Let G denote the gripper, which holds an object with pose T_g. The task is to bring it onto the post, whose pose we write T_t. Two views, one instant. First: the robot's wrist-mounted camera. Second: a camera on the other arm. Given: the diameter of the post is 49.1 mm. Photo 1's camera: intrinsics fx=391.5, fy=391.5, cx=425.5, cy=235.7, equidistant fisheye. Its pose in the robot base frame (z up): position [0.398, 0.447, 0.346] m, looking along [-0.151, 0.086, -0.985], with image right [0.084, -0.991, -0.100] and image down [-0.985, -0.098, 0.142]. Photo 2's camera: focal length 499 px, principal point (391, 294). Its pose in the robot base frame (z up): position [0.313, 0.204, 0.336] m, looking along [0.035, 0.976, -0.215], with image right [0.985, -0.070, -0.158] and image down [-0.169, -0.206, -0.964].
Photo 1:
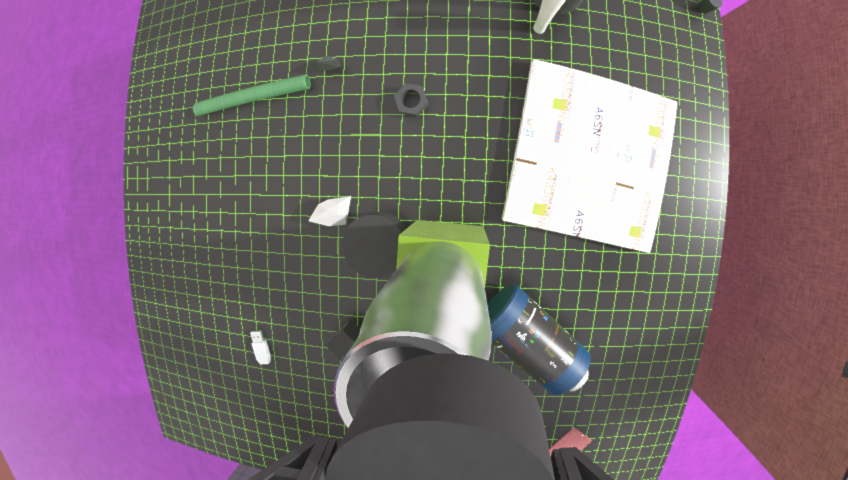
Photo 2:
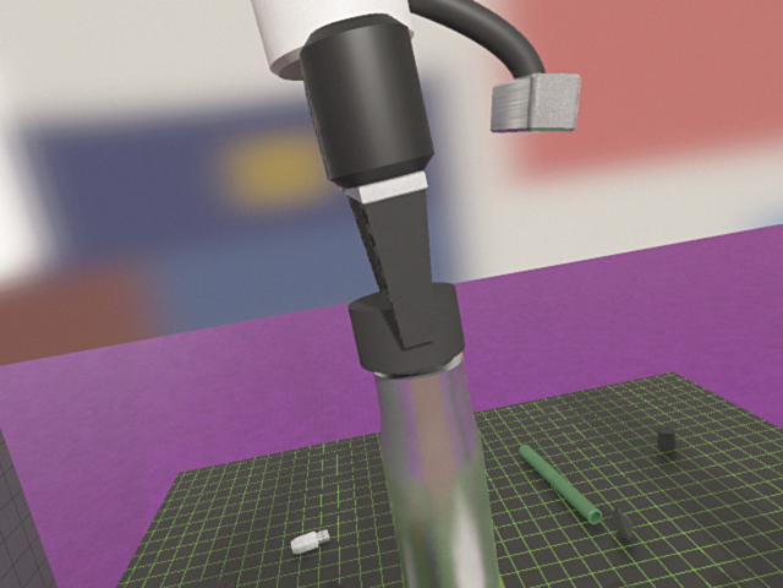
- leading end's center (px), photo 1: (450, 432)
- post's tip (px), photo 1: (409, 404)
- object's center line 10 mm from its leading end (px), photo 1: (446, 454)
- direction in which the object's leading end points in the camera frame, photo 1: [0.14, -0.17, 0.98]
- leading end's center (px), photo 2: (412, 353)
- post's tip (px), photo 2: (417, 359)
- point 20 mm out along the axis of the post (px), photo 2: (411, 323)
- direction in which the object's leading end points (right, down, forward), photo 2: [0.19, 0.97, 0.18]
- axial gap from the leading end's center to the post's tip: 8.5 mm
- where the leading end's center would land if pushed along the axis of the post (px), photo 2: (414, 369)
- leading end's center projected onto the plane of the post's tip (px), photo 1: (451, 417)

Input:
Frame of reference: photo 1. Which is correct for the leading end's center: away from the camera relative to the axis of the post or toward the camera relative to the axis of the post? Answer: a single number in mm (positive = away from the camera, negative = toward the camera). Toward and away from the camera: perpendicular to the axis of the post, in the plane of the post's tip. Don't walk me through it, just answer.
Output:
+2.2

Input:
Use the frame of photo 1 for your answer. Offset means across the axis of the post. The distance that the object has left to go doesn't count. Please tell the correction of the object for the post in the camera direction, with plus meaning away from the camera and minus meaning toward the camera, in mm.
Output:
-2.2 mm

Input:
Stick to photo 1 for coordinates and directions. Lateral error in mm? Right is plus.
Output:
13.5 mm

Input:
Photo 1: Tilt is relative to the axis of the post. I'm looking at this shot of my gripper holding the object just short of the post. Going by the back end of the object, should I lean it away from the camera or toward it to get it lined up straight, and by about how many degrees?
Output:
Toward the camera, 1.8°

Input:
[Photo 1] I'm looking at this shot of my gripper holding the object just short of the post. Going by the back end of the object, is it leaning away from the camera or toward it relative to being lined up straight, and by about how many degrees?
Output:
Away from the camera, 1.8°

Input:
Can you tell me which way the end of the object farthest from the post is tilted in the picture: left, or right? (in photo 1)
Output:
Left

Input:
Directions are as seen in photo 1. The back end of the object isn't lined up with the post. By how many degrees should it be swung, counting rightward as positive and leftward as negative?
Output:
+2.1°

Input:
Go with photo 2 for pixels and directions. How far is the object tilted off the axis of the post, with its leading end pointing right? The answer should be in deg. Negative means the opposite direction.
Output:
+1.9

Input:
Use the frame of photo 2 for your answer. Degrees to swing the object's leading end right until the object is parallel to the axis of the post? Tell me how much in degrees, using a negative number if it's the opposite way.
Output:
-1.9
